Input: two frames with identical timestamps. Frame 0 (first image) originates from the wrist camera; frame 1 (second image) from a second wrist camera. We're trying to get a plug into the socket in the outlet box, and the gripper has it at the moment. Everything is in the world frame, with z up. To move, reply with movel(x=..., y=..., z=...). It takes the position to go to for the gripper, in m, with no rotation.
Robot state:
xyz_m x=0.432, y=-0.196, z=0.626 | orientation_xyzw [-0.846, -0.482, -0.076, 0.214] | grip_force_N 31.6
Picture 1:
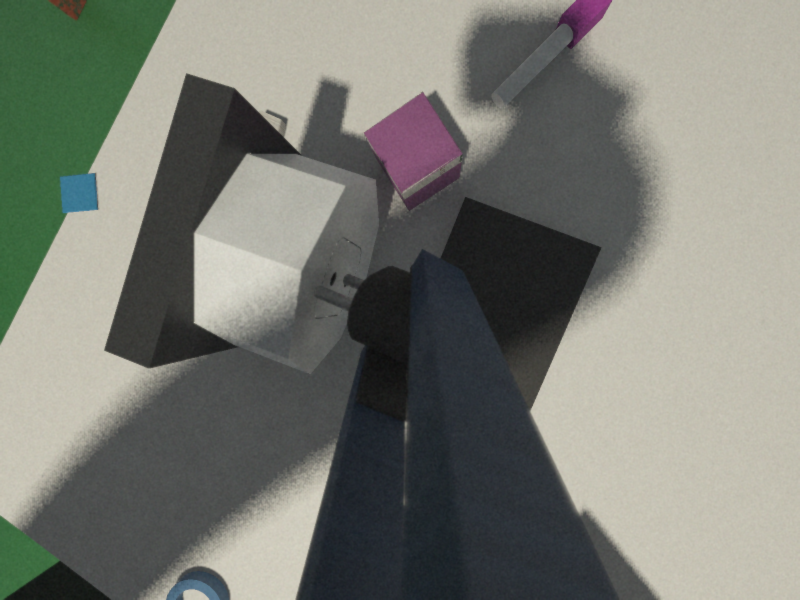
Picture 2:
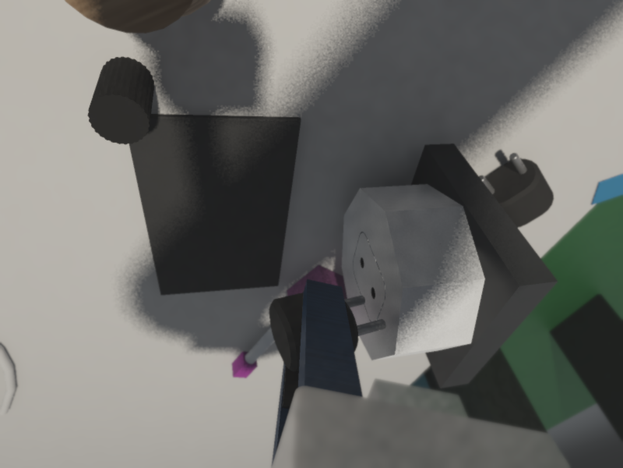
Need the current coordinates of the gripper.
x=0.432, y=-0.196, z=0.626
